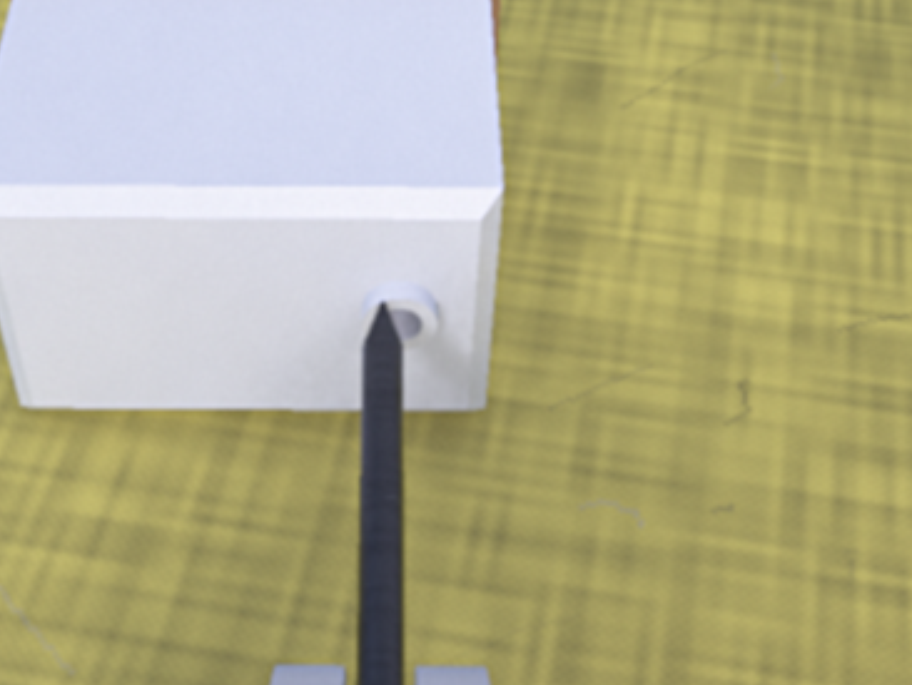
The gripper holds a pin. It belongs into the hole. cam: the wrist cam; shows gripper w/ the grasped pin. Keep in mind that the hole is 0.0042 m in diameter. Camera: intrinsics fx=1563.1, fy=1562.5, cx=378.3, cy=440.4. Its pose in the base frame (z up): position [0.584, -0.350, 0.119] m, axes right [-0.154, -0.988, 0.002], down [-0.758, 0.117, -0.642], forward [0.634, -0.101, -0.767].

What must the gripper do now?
Move the pin 1.5 mm right and 3.0 mm to the far side. Then slide it straight in.

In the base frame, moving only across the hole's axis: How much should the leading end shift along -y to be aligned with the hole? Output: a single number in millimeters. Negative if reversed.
1.5

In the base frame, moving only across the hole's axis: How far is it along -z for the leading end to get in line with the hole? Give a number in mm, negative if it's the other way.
3.0

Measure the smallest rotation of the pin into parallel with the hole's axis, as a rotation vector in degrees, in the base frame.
[0, 0, 0]

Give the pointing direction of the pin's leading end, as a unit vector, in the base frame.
[0.99, -0.16, 0.00]

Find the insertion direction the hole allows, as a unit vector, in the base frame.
[0.99, -0.16, 0.00]
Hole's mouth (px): (399, 324)
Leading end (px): (383, 302)
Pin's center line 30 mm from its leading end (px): (381, 580)
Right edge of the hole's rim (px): (422, 324)
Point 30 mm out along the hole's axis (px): (400, 601)
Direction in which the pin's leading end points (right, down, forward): [0.01, -0.77, 0.64]

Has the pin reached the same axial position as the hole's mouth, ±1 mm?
Yes
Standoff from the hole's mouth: 0.2 mm
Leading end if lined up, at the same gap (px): (399, 326)
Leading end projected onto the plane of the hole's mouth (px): (383, 301)
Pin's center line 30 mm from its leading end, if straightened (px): (381, 581)
